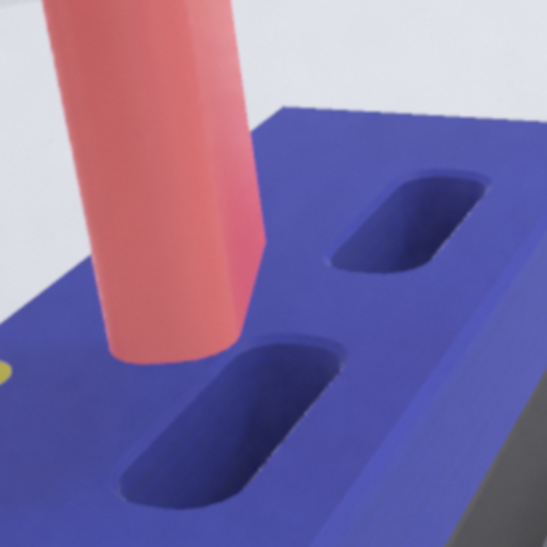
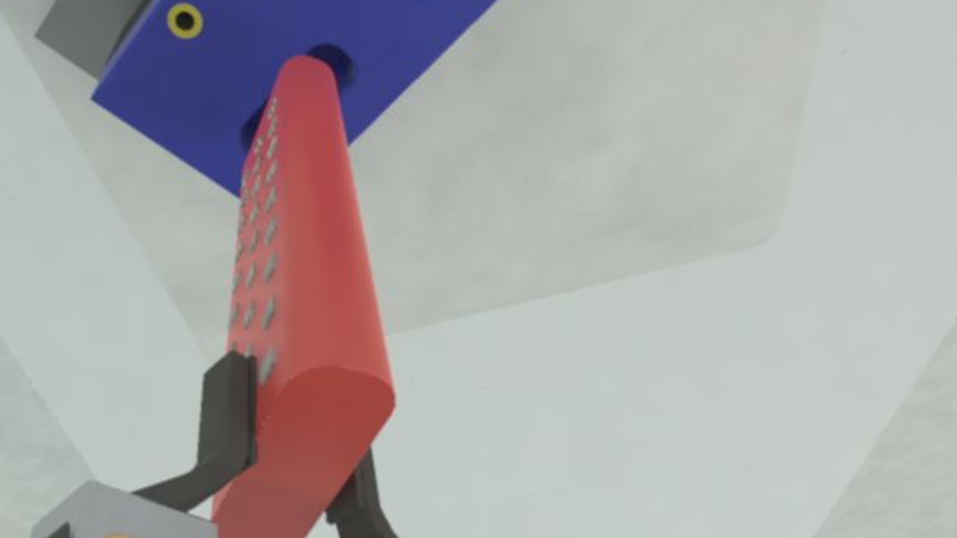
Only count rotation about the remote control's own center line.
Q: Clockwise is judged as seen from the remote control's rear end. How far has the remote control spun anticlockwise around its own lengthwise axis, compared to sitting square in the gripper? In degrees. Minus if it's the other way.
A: 19
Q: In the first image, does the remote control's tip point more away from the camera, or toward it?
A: Away
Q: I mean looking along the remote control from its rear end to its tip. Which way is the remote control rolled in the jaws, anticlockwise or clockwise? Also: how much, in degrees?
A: Anticlockwise, 19°
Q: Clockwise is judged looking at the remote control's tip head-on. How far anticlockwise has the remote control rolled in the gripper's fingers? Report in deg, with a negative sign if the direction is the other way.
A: -19
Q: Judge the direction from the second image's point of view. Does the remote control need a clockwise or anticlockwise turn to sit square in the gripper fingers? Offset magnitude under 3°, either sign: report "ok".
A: Clockwise
